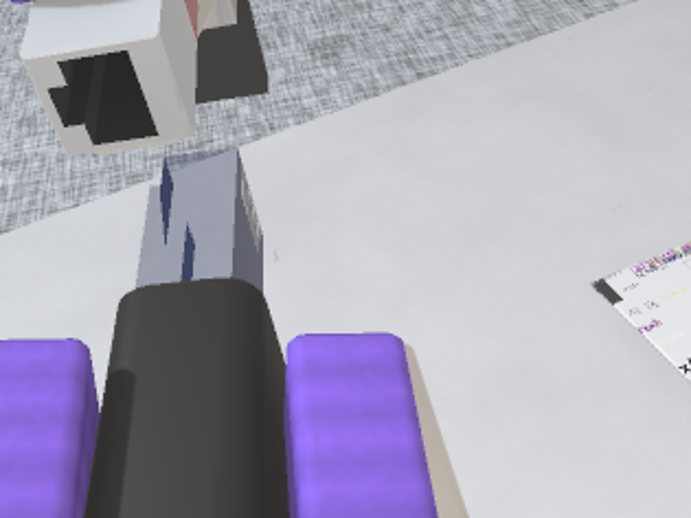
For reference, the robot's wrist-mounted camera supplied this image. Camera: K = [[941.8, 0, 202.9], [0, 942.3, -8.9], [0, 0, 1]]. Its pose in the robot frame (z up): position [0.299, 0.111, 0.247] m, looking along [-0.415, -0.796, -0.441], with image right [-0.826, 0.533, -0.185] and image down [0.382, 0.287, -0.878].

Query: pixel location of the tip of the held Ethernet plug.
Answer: x=215, y=196

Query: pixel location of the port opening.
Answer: x=109, y=99

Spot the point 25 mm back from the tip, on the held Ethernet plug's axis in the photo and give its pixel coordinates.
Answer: x=197, y=462

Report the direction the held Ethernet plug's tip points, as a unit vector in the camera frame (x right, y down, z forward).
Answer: [0.06, -0.56, 0.83]

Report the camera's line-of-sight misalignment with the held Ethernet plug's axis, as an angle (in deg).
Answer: 46°

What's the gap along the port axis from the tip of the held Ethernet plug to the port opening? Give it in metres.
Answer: 0.0134 m

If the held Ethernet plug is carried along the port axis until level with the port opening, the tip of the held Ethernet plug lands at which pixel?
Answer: x=215, y=94

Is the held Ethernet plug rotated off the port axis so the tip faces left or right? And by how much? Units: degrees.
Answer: Right, 3°

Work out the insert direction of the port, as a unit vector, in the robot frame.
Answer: [-0.57, -0.80, 0.18]

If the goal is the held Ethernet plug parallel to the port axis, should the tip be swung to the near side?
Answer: Yes

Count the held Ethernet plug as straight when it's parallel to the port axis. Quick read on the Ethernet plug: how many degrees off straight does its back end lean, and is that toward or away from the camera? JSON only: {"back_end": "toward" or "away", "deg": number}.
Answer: {"back_end": "toward", "deg": 3}

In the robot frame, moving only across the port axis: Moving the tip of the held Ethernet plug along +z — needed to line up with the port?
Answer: Yes

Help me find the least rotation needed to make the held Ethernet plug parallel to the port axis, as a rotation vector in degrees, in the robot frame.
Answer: [-3, 3, 2]

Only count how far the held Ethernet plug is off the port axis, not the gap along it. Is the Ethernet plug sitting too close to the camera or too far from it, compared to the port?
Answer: Too close

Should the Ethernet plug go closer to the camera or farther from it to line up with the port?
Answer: Farther

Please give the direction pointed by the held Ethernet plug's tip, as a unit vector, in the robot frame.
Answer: [-0.61, -0.79, 0.11]

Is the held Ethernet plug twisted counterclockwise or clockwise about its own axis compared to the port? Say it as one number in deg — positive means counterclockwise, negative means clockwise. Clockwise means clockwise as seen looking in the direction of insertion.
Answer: 0

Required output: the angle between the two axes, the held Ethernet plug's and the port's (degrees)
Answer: 4°
